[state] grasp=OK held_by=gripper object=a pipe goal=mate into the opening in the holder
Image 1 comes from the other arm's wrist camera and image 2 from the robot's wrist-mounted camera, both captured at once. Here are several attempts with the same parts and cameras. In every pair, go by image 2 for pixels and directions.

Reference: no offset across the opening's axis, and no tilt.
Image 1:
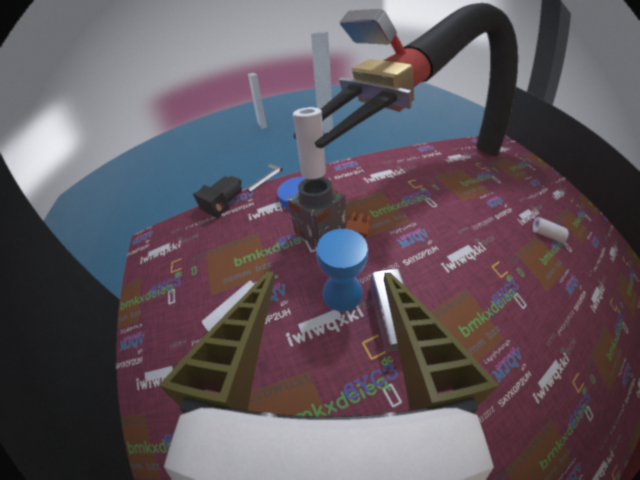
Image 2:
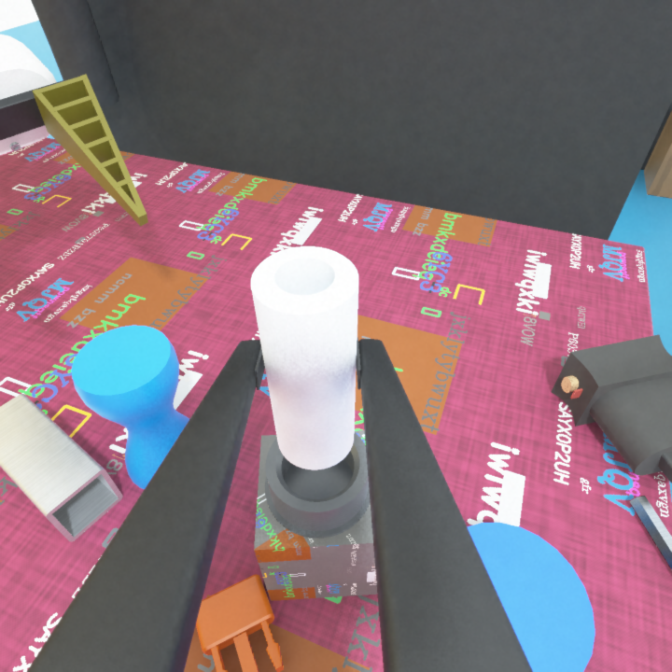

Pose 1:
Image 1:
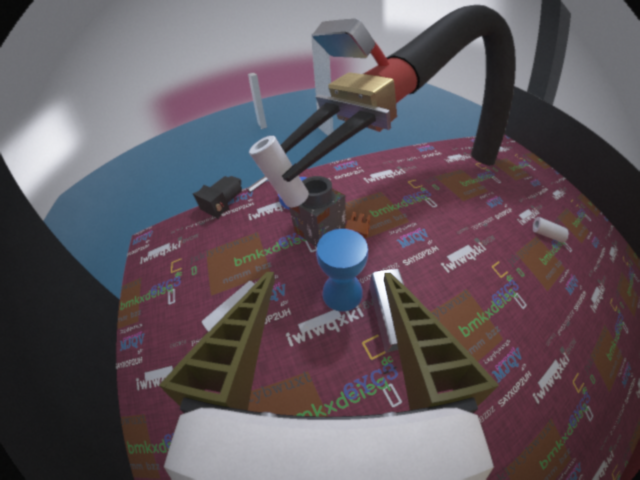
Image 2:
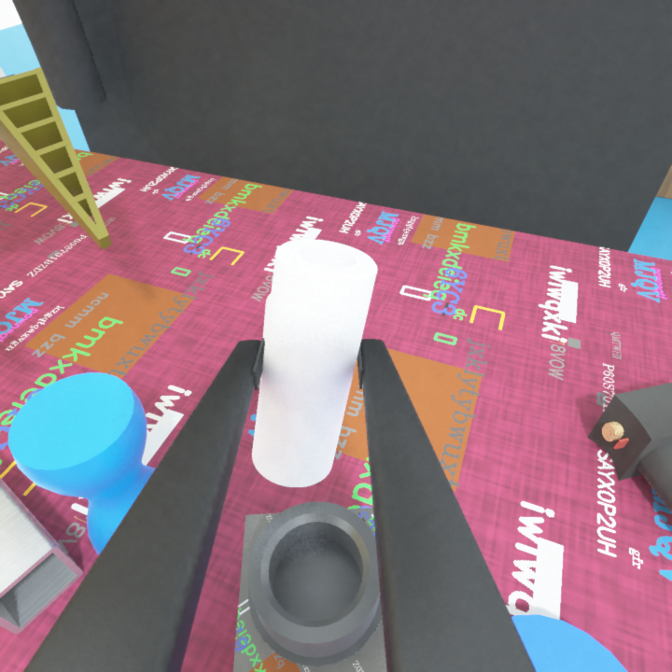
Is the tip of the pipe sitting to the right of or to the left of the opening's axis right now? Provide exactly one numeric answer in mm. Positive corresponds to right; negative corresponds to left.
-2.7

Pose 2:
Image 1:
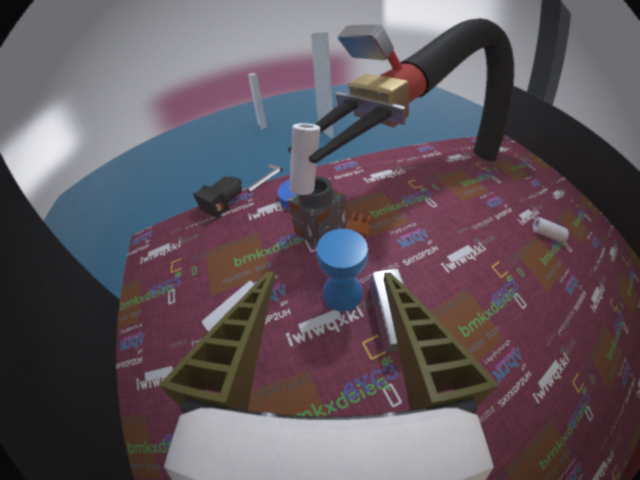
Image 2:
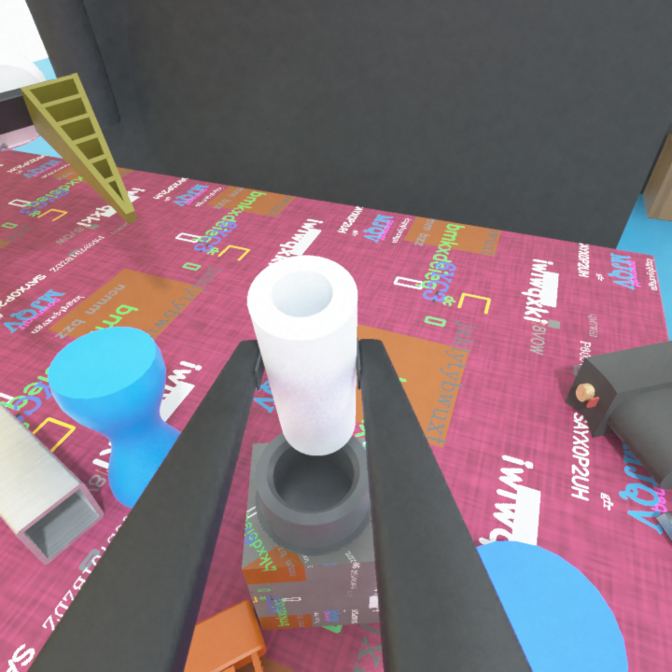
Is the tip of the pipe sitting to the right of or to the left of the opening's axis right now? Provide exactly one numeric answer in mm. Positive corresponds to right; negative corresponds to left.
+3.0

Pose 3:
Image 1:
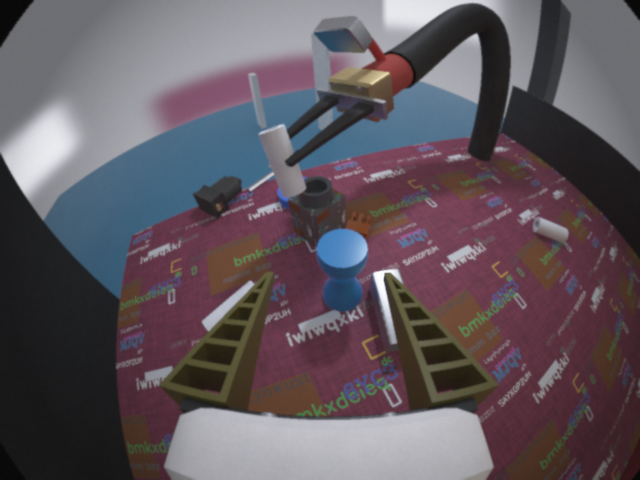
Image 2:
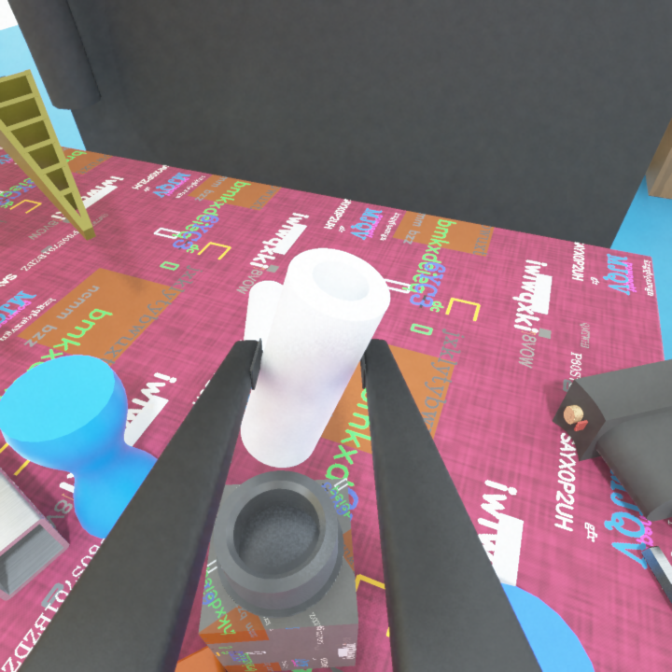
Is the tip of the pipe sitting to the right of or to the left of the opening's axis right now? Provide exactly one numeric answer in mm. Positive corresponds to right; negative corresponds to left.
+6.7
